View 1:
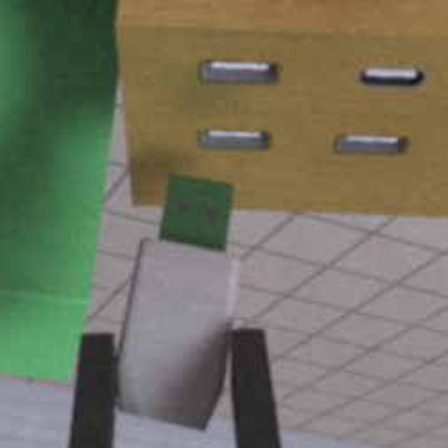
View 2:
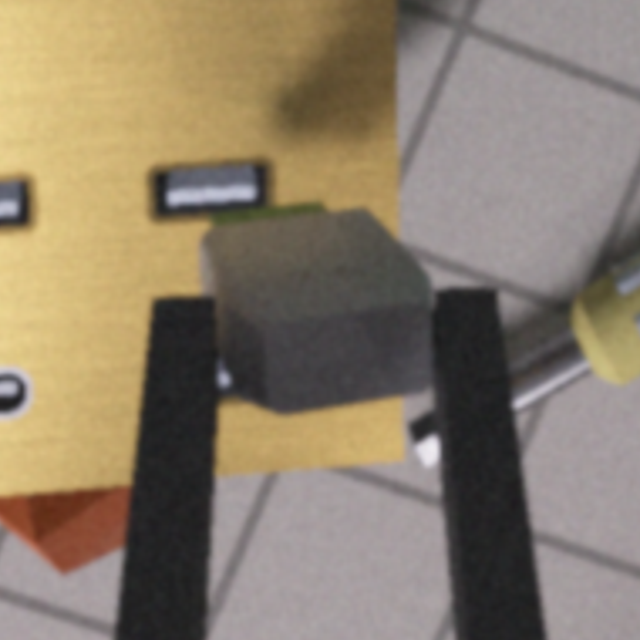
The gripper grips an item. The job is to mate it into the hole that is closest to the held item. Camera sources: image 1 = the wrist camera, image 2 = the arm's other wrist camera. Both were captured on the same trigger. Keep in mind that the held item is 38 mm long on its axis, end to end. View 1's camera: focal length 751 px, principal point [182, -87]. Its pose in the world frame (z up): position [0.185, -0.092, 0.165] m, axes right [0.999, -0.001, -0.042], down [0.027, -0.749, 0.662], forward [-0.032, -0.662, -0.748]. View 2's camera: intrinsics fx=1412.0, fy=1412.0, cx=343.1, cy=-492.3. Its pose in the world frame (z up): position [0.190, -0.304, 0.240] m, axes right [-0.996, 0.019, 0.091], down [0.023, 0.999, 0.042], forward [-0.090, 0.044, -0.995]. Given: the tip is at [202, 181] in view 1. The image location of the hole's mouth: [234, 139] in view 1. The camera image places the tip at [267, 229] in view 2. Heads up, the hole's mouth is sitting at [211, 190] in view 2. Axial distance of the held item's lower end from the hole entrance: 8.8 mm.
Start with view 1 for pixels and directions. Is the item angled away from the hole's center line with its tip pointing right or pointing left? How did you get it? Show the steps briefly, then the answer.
Tip at [202, 181]
30 mm back along its center line: [171, 366]
If it were straight, that would be at [198, 360]
The difference has a component of 28.9 px left
At about 6.27 px/mm, that's 28.9 / 6.27 = 4.6 mm
Its back end leans asin(4.6 / 30) = 9° that way, so its tip points right
Answer: right
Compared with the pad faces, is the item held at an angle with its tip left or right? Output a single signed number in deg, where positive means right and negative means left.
12
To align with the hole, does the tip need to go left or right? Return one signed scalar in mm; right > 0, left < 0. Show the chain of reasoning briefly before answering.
Tip at [202, 181], hole at [234, 139]
Gap along the axis ≈ 8.8 mm
Pushed straight in, it lands at [203, 139]
Its miss has a component of 30.7 px left
Scale that way ≈ 5.16 px/mm
Offset = 30.7 / 5.16 = 5.9 mm
Answer: 5.9
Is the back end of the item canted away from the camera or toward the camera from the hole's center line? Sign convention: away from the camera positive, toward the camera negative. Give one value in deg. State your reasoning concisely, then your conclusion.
If it were straight, the item would be seen about 61° from end-on
It's seen about 76° from end-on
Its back end leans 76 - 61 = 15° away from the camera, so its tip points toward the camera
Answer: 15
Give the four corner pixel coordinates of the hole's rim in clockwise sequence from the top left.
[201, 131], [268, 133], [266, 148], [201, 146]
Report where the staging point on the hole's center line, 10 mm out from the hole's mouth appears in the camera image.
[235, 188]
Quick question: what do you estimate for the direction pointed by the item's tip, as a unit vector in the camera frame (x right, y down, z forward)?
[0.19, -0.81, 0.55]
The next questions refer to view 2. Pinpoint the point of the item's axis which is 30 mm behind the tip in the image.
[329, 326]
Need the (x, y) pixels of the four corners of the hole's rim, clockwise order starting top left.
[153, 171], [267, 164], [268, 209], [154, 217]
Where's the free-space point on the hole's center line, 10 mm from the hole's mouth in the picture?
[211, 240]
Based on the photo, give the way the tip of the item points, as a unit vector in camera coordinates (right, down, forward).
[-0.23, 0.21, 0.95]
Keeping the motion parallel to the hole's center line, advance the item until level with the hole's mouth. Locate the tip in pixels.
[264, 185]
